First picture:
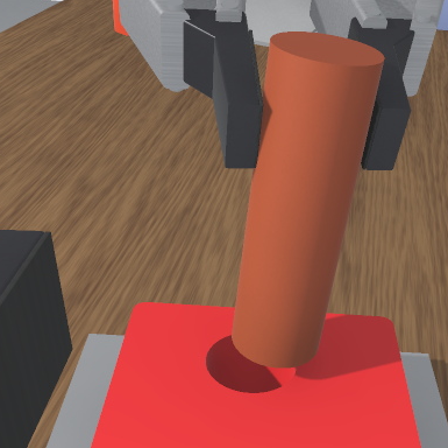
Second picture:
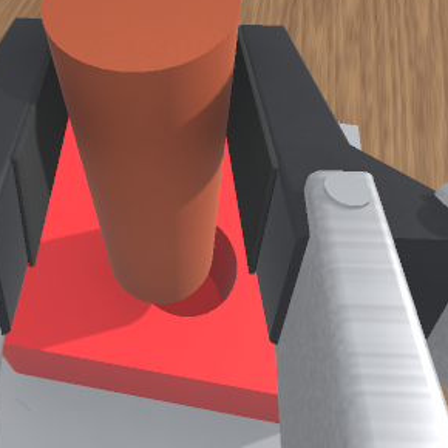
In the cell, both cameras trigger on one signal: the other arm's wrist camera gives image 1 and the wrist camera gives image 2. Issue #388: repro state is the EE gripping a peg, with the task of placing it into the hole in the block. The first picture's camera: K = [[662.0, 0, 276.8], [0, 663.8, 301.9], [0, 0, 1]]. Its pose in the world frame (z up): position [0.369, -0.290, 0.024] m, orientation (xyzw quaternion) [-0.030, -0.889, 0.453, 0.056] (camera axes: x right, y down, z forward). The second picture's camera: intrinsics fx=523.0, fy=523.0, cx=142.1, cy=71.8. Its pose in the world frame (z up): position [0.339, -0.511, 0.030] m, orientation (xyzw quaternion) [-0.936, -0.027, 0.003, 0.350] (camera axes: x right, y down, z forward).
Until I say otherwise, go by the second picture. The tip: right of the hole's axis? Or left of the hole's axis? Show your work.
Tip at (160, 250), hole at (184, 261)
Gap along the axis ≈ 8.7 mm
Pushed straight in, it lands at (159, 262)
Its miss has a component of 25.2 px left
Scale that way ≈ 3.52 px/mm
Offset = 25.2 / 3.52 = 7.2 mm
Answer: left
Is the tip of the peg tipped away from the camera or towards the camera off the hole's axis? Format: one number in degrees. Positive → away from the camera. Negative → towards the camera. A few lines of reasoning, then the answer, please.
If it were straight, the peg would be seen about 22° from end-on
It's seen about 22° from end-on
Its back end leans 22 - 22 = 0°
Answer: 0
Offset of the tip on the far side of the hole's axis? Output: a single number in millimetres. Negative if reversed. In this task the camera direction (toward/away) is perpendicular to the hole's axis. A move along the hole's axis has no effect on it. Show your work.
The second picture: tip at (160, 250), hole at (184, 261)
The first picture: tip at (275, 339), hole at (251, 361)
Let g be the gap along the axis, d the offset away from the second picture's camera, and s the offset to the right in the second picture
s ≈ -7.2 mm
In the second picture it looks 1.4 mm out along the axis: 0.37 g + 0.93 d + 0.06 s = 1.4
In the first picture it looks 7.5 mm out along the axis: 0.76 g - 0.65 d + 0.01 s = 7.5
Solving: g = 8.7 mm, d = -1.5 mm
Answer: -1.5
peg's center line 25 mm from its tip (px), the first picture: (287, 274)
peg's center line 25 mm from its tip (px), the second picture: (157, 208)
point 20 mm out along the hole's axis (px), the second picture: (190, 231)
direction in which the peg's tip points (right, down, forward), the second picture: [0.06, 0.65, 0.76]
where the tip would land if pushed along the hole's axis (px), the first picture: (273, 359)
